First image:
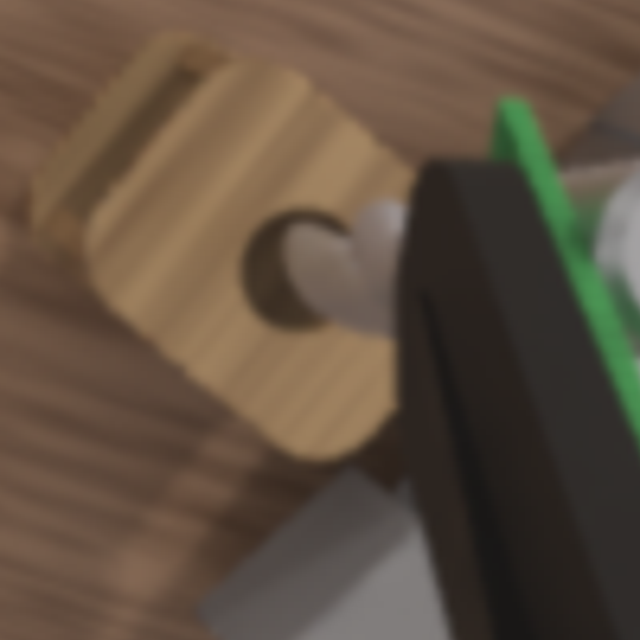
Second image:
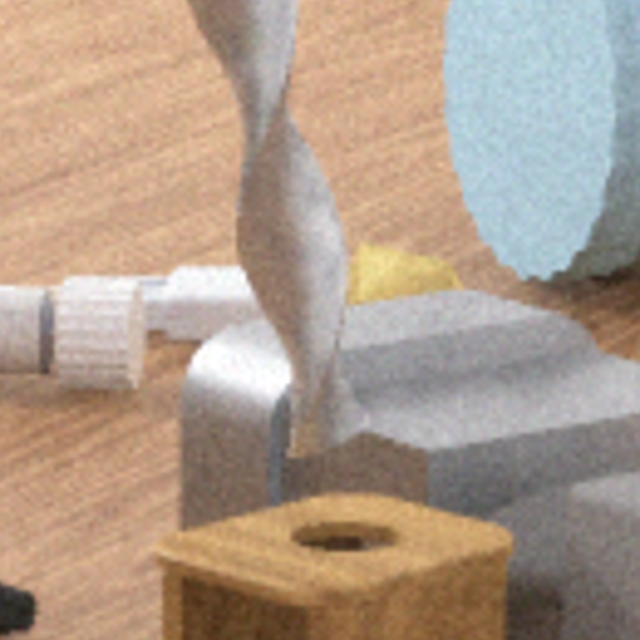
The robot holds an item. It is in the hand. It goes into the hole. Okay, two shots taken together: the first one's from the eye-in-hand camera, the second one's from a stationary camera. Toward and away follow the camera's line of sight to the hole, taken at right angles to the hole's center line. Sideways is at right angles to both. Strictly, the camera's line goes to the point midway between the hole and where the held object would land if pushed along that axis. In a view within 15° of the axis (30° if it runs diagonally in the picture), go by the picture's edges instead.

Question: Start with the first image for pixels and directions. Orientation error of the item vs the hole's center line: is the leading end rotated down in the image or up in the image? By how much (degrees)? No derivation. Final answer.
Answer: 6 degrees down
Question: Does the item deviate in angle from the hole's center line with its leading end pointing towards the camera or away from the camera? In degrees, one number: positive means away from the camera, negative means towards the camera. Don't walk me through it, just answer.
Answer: 11
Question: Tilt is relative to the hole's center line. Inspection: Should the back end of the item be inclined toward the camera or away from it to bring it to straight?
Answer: The back end should be inclined 11° away from the camera.
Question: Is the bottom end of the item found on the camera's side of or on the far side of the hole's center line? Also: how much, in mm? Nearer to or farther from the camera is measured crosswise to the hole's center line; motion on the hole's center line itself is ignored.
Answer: 1.1 mm to the camera's side
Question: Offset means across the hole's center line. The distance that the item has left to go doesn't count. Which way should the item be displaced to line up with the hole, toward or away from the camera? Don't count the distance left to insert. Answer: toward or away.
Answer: away
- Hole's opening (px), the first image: (301, 270)
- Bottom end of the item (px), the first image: (337, 270)
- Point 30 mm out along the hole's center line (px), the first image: (405, 334)
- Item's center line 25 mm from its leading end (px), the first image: (396, 268)
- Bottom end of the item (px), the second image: (328, 438)
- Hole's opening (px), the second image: (345, 536)
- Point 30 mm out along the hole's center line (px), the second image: (350, 272)
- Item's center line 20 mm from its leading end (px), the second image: (295, 268)
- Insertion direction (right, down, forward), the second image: [0.00, 0.93, 0.37]
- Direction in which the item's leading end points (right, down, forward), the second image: [0.20, 0.87, 0.45]
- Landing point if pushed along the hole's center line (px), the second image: (326, 536)
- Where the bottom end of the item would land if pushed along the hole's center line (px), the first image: (301, 249)
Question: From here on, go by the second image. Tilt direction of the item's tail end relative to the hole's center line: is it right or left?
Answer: Left
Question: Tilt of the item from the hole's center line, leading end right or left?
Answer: Right
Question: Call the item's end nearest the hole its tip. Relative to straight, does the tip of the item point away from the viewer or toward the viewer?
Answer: away
